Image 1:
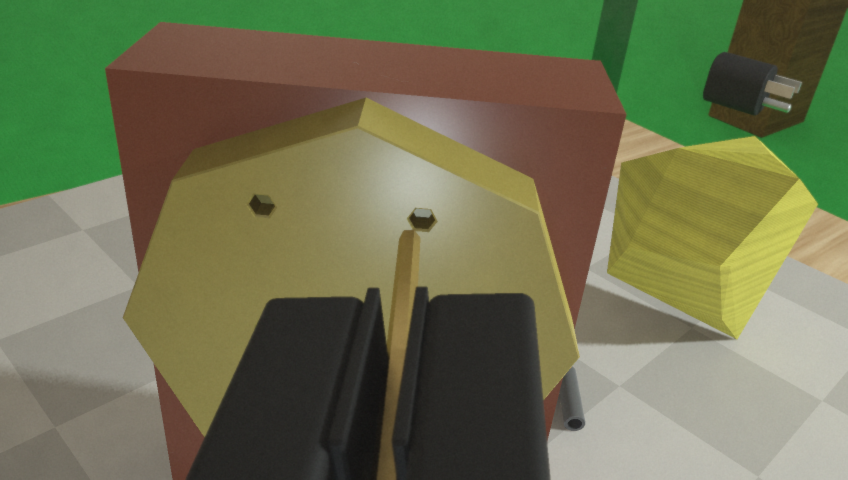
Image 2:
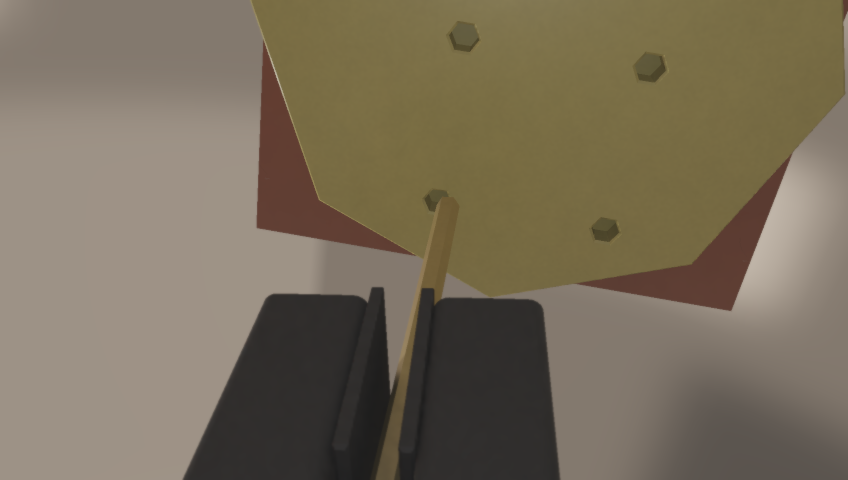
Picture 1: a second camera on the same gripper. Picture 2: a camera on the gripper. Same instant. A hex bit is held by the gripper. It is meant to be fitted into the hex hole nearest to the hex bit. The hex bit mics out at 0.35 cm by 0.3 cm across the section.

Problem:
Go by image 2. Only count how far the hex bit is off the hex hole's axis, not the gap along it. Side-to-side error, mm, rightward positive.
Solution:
1.7 mm
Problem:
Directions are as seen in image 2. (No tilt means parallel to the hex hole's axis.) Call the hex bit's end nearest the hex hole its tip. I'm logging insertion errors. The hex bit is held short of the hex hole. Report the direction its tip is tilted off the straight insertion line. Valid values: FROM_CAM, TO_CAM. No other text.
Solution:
TO_CAM
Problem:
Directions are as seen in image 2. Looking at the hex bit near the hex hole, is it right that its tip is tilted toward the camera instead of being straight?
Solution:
Yes
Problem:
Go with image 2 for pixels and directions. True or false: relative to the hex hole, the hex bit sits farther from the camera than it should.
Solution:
False
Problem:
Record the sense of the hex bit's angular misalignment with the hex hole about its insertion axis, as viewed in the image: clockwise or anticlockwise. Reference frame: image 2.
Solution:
anticlockwise
